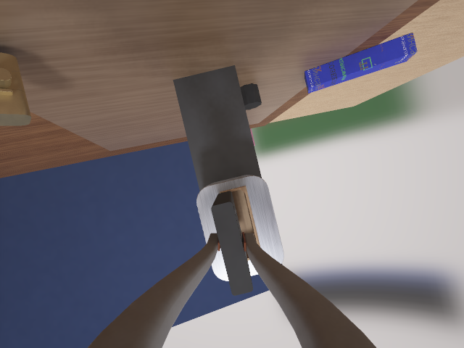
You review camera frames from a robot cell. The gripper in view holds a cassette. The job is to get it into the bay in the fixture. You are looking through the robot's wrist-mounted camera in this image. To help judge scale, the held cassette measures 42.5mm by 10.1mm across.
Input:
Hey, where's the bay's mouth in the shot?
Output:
x=241, y=224

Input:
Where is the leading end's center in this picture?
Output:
x=231, y=222

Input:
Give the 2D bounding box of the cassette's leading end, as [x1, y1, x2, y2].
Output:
[217, 190, 245, 254]

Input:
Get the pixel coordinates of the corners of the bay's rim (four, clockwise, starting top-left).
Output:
x=222, y=193, x=243, y=188, x=259, y=255, x=238, y=260

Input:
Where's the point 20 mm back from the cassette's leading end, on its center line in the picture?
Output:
x=231, y=230

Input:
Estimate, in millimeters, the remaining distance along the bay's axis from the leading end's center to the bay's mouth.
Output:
Can't tell exactly when looking along the axis: about 0 to 7 mm. A look from the side would help.

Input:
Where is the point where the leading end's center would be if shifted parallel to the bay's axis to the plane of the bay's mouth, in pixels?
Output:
x=231, y=221

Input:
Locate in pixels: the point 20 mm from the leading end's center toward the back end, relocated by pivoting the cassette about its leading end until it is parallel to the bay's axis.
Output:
x=231, y=230

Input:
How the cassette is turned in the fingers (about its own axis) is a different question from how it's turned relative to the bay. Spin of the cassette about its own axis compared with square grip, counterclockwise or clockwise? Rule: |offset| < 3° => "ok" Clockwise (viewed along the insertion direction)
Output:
Counterclockwise

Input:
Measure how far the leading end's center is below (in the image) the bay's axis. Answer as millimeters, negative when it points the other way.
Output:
-2.1

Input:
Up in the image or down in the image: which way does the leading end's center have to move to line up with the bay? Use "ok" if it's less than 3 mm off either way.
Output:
ok

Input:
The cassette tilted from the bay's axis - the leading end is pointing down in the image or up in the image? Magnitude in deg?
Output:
1° up

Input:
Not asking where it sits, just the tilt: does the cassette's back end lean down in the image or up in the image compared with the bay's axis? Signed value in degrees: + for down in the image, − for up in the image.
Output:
1

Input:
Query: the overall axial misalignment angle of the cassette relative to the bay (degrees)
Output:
1
